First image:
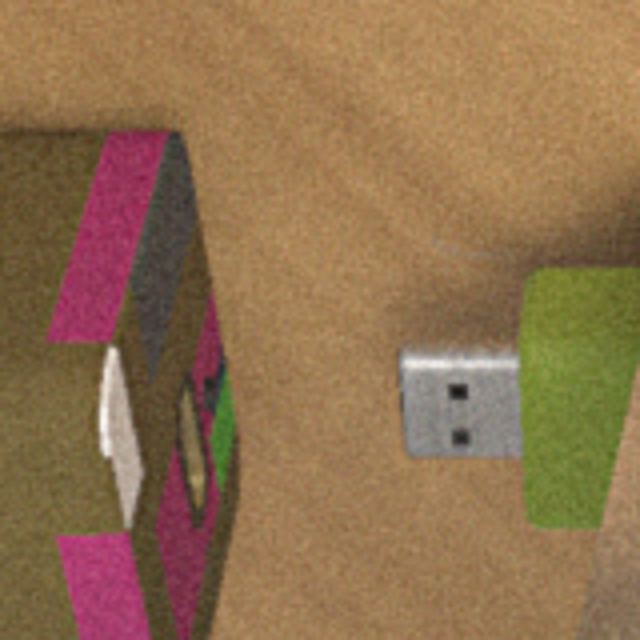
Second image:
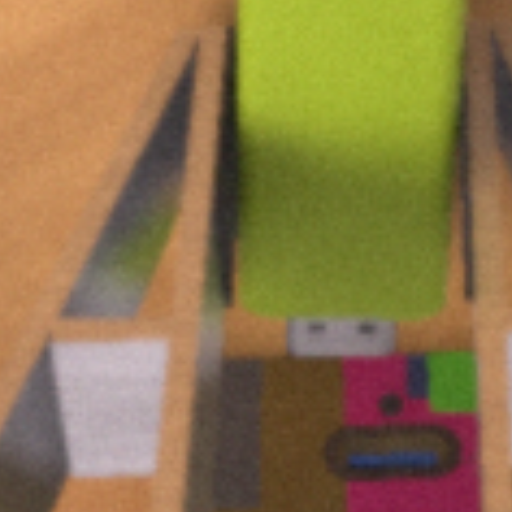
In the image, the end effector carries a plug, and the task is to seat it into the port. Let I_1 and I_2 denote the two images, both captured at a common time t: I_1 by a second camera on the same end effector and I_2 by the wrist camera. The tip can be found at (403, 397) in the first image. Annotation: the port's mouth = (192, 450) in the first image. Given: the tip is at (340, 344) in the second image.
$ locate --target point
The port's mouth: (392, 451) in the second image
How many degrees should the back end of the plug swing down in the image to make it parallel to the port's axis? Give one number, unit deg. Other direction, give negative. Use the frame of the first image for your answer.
-1

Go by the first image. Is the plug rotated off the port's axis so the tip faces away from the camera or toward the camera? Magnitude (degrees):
Toward, 1°

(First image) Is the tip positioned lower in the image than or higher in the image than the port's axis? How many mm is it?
Higher, 3 mm

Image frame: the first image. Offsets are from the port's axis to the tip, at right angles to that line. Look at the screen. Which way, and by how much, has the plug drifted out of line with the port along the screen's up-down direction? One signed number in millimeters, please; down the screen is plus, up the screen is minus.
-3 mm

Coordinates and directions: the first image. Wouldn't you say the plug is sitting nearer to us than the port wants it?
Yes

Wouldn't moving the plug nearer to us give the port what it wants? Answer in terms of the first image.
No
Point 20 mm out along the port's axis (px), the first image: (542, 447)
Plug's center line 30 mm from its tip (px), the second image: (350, 48)
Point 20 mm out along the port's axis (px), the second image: (394, 275)
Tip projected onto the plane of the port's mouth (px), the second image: (341, 451)
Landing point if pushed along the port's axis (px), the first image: (183, 399)
